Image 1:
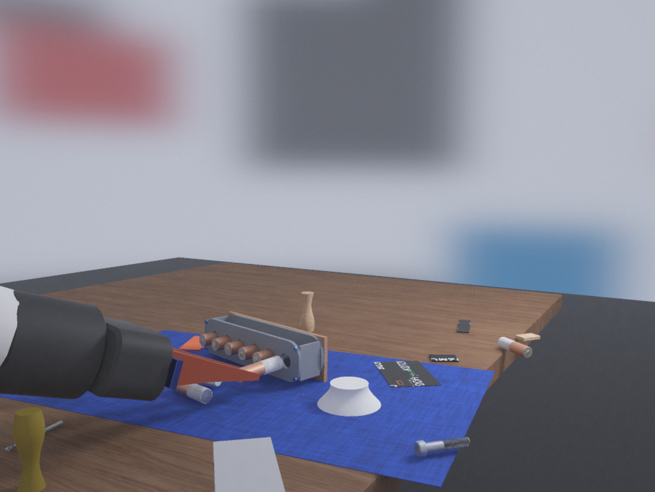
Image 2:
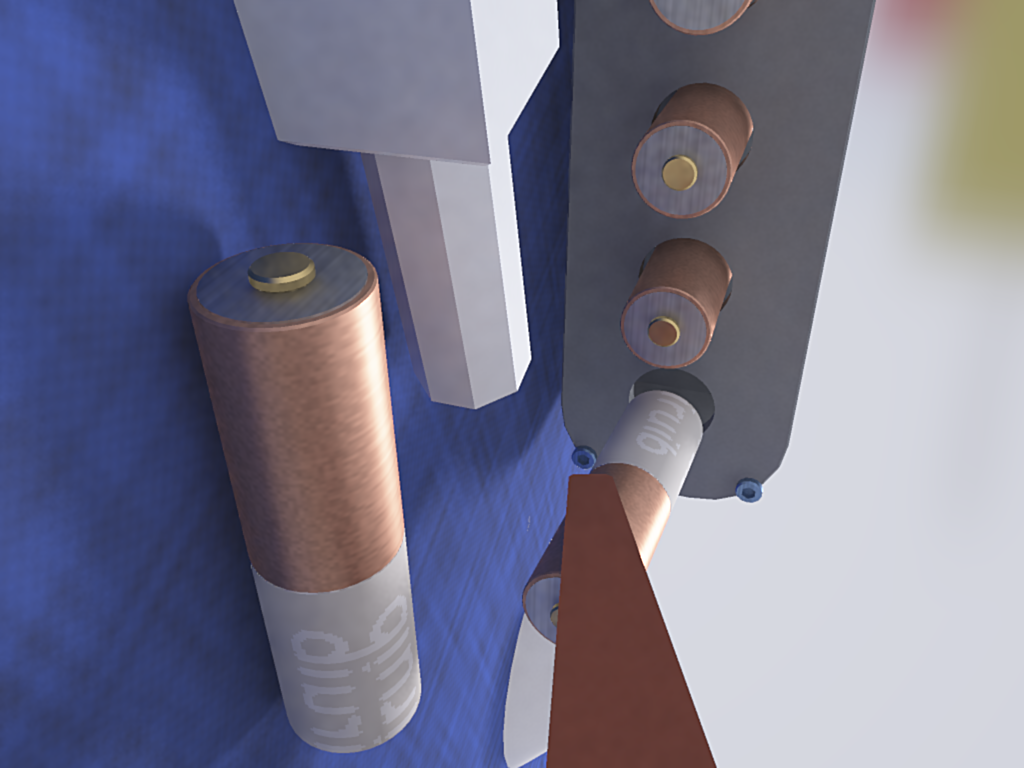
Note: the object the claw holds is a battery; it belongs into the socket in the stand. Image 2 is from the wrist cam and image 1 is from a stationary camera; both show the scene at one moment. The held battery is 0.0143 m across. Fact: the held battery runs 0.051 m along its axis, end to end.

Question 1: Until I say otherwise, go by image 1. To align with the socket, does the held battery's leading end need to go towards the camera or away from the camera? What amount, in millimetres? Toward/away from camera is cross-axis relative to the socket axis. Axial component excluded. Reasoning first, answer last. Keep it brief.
Image 1: tip at (278, 362), socket at (285, 360)
Image 2: tip at (663, 424), socket at (671, 405)
Let g be the gap along the axis, d the offset away from image 1's camera, and s the offset downward in image 1
s ≈ -0.4 mm
In image 1 it looks 6.9 mm out along the axis: 0.78 g + 0.63 d = 6.9
In image 2 it looks 3.7 mm out along the axis: 0.55 g - 0.7 d + 0.46 s = 3.7
Solving: g = 8.2 mm, d = 0.9 mm
So: towards, 0.9 mm
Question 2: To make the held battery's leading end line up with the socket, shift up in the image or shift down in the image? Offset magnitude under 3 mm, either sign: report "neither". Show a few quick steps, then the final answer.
Tip at (278, 362), socket at (285, 360)
Gap along the axis ≈ 8.1 mm
Pushed straight in, it lands at (284, 360)
Its miss has a component of 0.3 px up in the image
Scale that way ≈ 0.98 px/mm
Offset = 0.3 / 0.98 = 0.3 mm
So: neither
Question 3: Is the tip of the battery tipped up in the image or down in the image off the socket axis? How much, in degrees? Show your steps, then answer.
Tip at (278, 362)
30 mm back along its center line: (255, 370)
If it were straight, that would be at (255, 368)
The difference has a component of 1.6 px down in the image
At about 1.02 px/mm, that's 1.6 / 1.02 = 1.6 mm
Its tail end leans asin(1.6 / 30) = 3° that way, so its tip points up in the image
So: up, 3°
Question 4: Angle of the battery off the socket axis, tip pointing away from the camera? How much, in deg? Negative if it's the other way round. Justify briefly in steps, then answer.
Tip at (278, 362)
30 mm back along its center line: (255, 370)
If it were straight, that would be at (255, 368)
The difference has a component of 0.6 px away from the camera
At about 0.6 px/mm, that's 0.6 / 0.6 = 1.0 mm
Its tail end leans asin(1.0 / 30) = 2° that way, so its tip points towards the camera
So: -2
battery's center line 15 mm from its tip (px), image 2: (640, 471)
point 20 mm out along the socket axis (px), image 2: (649, 467)
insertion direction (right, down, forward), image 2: [0.33, -0.50, 0.80]
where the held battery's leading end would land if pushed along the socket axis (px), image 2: (671, 400)
